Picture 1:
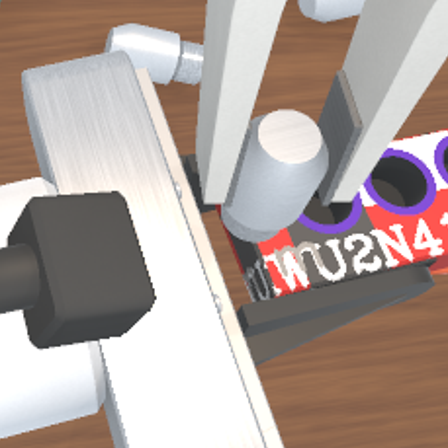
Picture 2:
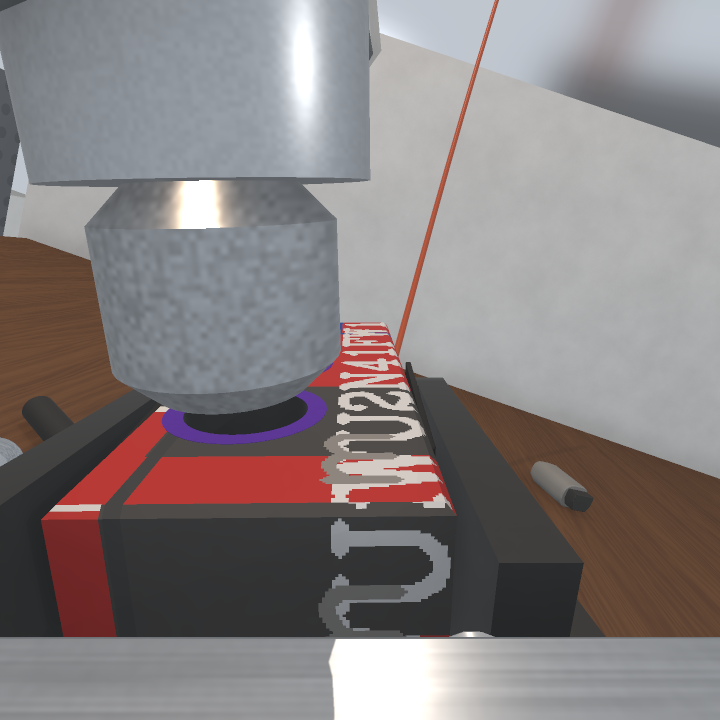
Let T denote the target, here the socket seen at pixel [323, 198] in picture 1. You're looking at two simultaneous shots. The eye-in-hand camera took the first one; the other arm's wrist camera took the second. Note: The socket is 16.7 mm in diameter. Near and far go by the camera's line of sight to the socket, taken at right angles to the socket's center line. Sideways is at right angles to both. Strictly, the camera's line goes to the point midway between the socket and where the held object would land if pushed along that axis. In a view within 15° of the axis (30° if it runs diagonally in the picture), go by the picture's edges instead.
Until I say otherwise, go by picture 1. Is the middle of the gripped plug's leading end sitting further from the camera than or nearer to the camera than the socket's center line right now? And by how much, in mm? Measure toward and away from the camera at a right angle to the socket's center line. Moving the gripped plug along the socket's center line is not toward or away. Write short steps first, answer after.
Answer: Picture 1: tip at [250, 217], socket at [323, 198]
Picture 2: tip at [235, 382], socket at [247, 410]
Let g be the gap along the axis, d the offset away from picture 1's camera, and s the offset to the right in picture 1
s ≈ -12.6 mm
In picture 1 it looks -14.8 mm out along the axis: 0.56 g + 0.83 d + 0.04 s = -14.8
In picture 2 it looks 2.1 mm out along the axis: 0.94 g + 0.32 d + 0.14 s = 2.1
Solving: g = 12.9 mm, d = -26.0 mm
Answer: Nearer, 26.0 mm

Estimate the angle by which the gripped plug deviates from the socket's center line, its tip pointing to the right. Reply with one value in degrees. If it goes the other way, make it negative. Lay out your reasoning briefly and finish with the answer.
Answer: Tip at [250, 217]
30 mm back along its center line: [278, 159]
If it were straight, that would be at [287, 159]
The difference has a component of 7.0 px to the left
At about 4.61 px/mm, that's 7.0 / 4.61 = 1.5 mm
Its tail end leans asin(1.5 / 30) = 3° that way, so its tip points to the right
Answer: 3

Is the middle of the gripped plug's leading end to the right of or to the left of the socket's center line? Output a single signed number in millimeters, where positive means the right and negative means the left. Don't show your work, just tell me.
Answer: -12.6
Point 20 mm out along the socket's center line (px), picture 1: [351, 163]
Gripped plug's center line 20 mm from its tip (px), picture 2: [203, 79]
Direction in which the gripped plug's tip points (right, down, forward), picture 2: [0.02, 0.95, 0.32]
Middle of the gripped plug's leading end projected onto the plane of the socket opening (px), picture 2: [245, 535]
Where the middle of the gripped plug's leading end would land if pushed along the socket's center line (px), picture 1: [237, 238]
